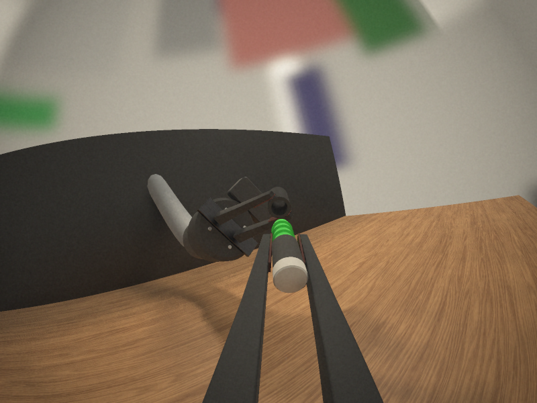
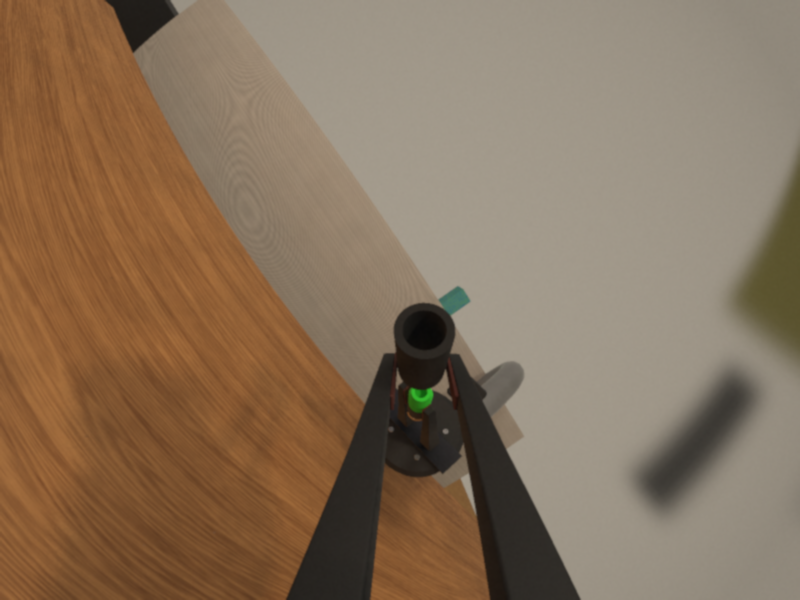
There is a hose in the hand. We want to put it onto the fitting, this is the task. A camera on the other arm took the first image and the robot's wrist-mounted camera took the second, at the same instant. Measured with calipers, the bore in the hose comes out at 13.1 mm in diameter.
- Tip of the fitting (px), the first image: [281, 226]
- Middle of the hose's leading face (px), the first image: [279, 207]
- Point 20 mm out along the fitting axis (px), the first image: [279, 215]
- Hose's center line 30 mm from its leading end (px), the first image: [277, 197]
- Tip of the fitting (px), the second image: [421, 391]
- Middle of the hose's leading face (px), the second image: [421, 367]
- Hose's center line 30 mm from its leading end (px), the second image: [424, 336]
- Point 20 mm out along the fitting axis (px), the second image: [422, 381]
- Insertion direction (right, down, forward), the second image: [0.02, 0.49, 0.87]
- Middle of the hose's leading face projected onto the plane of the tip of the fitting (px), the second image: [418, 391]
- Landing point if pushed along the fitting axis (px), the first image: [283, 227]

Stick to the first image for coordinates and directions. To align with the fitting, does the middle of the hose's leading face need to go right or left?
Left

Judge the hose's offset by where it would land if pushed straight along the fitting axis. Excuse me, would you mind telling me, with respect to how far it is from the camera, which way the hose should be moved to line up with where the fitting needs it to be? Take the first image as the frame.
Nearer the camera

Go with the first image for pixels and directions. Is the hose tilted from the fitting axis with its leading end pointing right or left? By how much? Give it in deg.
Left, 1°

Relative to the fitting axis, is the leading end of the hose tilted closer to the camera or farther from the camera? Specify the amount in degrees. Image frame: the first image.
0°

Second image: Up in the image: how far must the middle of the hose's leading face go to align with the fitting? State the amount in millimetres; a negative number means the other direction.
0
